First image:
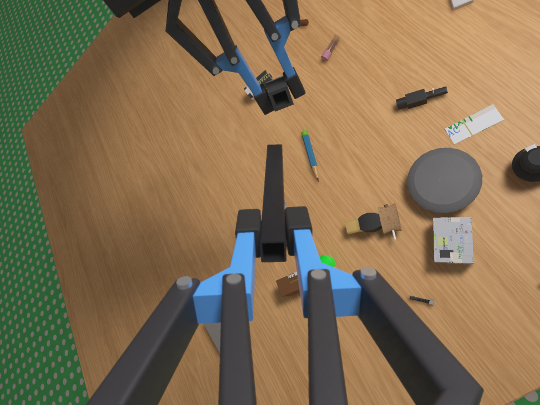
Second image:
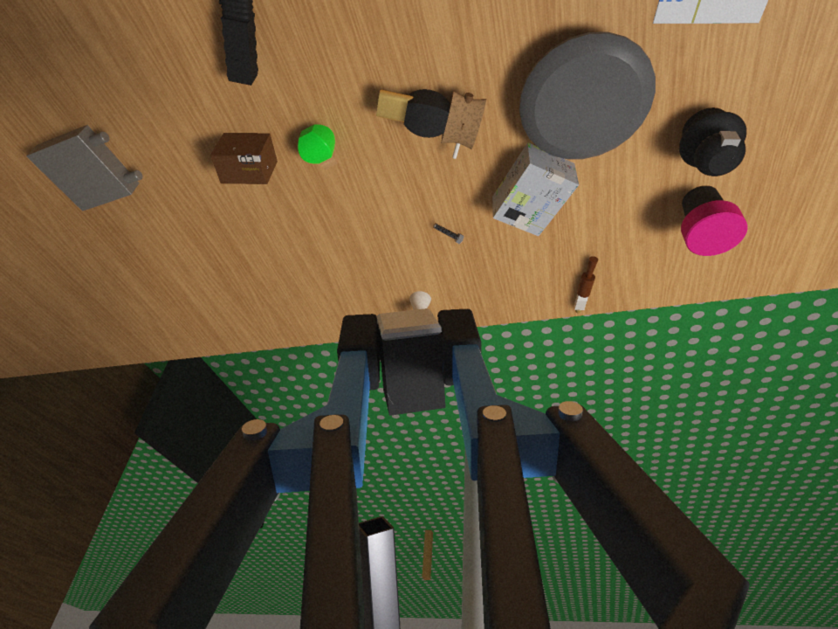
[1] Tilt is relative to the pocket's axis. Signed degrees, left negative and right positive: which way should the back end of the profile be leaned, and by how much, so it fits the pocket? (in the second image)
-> +2°

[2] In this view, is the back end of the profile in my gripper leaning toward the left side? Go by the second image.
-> Yes

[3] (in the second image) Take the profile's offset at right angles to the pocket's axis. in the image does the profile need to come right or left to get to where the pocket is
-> right

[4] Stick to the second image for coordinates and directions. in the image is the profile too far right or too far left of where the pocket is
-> too far left

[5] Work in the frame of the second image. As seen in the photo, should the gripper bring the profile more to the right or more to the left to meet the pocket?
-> It should bring it more to the right.

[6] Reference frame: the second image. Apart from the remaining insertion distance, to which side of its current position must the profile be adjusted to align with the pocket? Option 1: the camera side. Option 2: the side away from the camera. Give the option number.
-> 1

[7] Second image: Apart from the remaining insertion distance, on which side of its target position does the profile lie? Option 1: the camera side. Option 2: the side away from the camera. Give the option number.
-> 2

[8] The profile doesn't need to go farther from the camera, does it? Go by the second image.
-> No, it doesn't.

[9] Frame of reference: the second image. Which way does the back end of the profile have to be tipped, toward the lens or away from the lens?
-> Away from the lens

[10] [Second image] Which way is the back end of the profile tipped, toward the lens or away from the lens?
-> Toward the lens
